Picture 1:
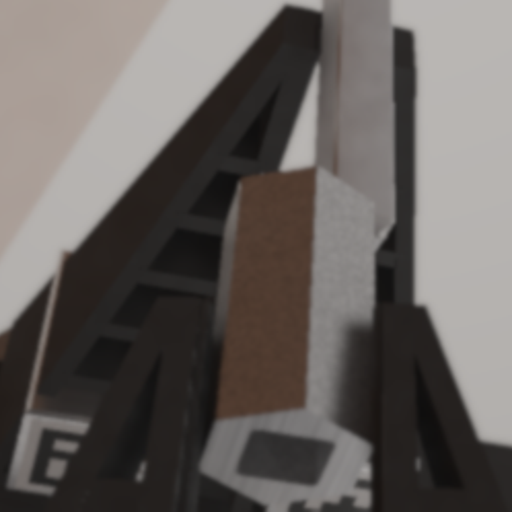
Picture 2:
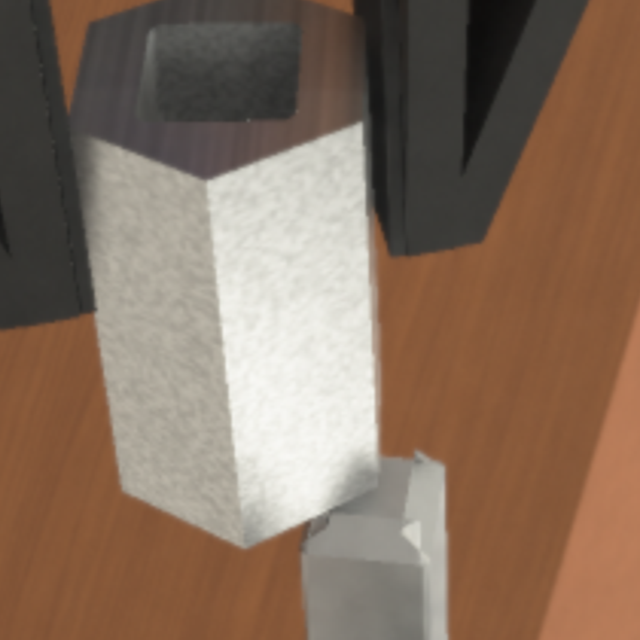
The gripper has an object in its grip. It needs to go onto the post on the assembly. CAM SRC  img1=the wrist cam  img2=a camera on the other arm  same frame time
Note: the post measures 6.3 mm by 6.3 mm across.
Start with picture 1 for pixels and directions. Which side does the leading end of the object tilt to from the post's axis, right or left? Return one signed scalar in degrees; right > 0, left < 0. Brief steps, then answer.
Leading end at [299, 212]
20 mm back along its center line: [287, 420]
If it were straight, that would be at [287, 420]
The difference has a component of 0.0 px left
At about 12.59 px/mm, that's 0.0 / 12.59 = 0.0 mm
Its tail end leans asin(0.0 / 20) = 0° that way
Final answer: 0
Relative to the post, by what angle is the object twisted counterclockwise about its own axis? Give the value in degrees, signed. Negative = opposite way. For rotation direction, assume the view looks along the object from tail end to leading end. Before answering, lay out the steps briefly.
Across its leading end, its midline runs from [233, 200] to [363, 224]
Matched to the post, that would run from [235, 194] to [361, 229]
So it's rolled about 8° counterclockwise
Final answer: +8
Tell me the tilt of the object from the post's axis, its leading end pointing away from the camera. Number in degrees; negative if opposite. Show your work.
If it were straight, the object would be seen about 52° from end-on
It's seen about 52° from end-on
Its tail end leans 52 - 52 = 0°
Final answer: 0
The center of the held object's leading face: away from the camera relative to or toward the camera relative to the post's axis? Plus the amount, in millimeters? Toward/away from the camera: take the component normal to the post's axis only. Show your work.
Picture 1: leading end at [299, 212], post at [351, 243]
Picture 2: leading end at [255, 435], post at [372, 487]
Let g be the gap along the axis, d the offset away from picture 1's camera, and s the offset to the right in picture 1
s ≈ -5.0 mm
In picture 1 it looks -2.6 mm out along the axis: 0.8 g + 0.6 d + 0.01 s = -2.6
In picture 2 it looks 2.8 mm out along the axis: 0.64 g - 0.76 d + 0.13 s = 2.8
Solving: g = 0.1 mm, d = -4.4 mm
Final answer: Toward, 4.4 mm
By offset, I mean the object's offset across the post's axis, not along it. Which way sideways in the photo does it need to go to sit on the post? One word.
right
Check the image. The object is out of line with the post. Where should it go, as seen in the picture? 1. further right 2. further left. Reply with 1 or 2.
1
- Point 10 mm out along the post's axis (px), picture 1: [350, 340]
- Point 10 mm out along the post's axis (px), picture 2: [365, 341]
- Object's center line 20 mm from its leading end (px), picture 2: [226, 126]
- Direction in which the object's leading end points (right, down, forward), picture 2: [0.01, 0.81, 0.58]
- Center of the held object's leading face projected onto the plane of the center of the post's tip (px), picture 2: [255, 438]
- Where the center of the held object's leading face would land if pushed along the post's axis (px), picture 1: [299, 210]
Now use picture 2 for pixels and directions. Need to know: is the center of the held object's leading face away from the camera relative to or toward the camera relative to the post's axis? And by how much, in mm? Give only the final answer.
Away, 3.8 mm
